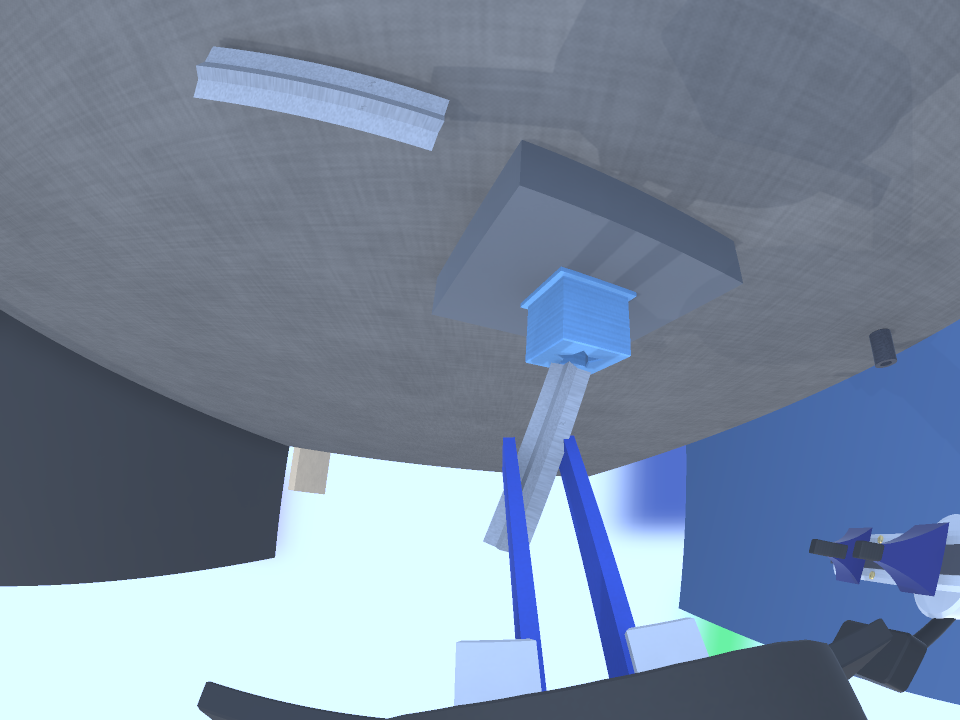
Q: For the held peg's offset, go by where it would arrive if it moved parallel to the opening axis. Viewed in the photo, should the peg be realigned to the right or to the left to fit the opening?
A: Right
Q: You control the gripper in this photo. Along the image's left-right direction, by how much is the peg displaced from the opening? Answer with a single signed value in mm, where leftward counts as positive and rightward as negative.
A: +1.6 mm
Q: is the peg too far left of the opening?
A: yes
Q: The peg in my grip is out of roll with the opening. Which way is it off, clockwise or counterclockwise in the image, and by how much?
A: Counterclockwise, by 21°.
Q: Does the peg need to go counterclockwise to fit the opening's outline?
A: No
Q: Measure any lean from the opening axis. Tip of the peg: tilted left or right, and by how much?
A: Right by 16°
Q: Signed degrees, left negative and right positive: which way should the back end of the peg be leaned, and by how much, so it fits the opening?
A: +16°
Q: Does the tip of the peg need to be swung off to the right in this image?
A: No.
